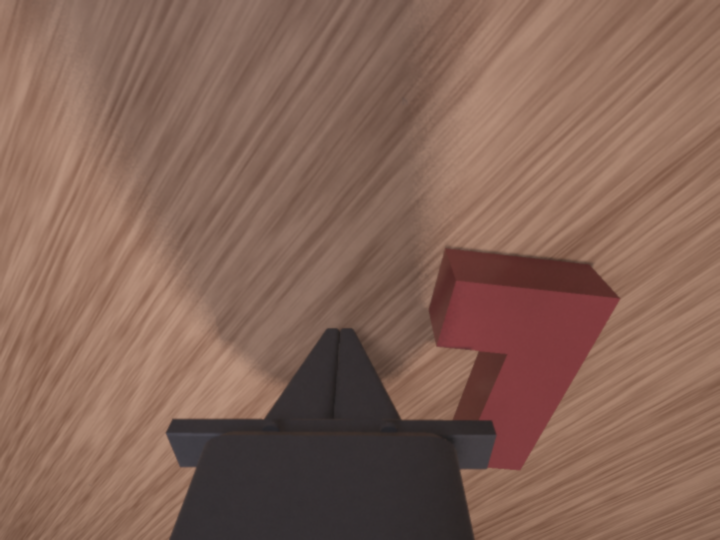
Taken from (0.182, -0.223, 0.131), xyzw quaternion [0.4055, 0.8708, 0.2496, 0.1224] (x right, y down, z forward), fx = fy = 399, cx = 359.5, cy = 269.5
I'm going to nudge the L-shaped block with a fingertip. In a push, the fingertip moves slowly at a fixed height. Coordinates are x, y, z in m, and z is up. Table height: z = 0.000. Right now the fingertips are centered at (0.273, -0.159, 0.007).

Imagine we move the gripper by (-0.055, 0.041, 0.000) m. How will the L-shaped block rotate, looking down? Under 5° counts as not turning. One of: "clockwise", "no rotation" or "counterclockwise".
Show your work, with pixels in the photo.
The push goes from (340, 337) to (511, 307).
In the photo, it goes mostly right.
The center of mass is at (509, 360). Projected to the push's height, it's at (507, 354).
The push's line passes above the center of mass.
Pushing right, above the center of mass, turns it clockwise.
Answer: clockwise
